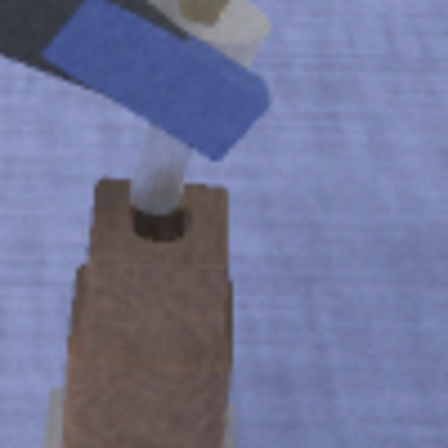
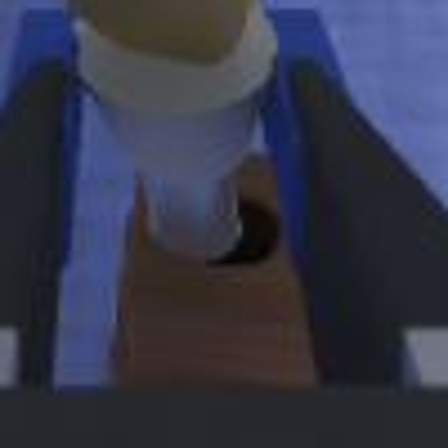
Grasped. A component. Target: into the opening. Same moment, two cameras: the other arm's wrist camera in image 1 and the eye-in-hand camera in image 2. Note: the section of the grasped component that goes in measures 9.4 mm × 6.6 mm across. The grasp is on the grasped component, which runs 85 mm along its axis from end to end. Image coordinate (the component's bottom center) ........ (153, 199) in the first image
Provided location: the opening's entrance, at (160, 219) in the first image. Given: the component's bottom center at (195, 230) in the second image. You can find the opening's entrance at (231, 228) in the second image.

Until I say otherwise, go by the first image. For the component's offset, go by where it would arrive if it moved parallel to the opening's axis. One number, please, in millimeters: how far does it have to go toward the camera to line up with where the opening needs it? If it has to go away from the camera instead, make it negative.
+3.7 mm
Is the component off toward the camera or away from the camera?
away from the camera
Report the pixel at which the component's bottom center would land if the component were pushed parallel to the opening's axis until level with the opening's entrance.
(153, 205)
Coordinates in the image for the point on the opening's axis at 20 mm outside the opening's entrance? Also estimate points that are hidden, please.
(172, 87)
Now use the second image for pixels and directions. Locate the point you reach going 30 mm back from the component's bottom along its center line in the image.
(169, 24)
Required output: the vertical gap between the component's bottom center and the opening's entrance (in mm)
0.8 mm
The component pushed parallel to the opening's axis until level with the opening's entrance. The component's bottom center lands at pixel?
(195, 234)
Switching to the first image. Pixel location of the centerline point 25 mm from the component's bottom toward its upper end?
(200, 31)
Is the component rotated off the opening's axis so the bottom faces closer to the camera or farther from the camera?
closer
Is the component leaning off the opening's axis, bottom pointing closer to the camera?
yes
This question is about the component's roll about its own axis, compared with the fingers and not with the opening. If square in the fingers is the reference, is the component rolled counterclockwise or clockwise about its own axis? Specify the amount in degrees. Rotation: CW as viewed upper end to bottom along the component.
clockwise, 21°
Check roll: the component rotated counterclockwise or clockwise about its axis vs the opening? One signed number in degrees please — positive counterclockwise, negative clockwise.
-14
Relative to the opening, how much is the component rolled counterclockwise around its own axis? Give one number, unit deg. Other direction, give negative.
-14
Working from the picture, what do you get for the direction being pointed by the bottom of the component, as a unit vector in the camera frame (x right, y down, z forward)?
[-0.16, 0.85, 0.50]
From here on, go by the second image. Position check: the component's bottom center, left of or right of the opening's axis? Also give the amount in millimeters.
left, 3.7 mm
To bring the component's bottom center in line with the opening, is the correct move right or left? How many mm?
right, 3.7 mm
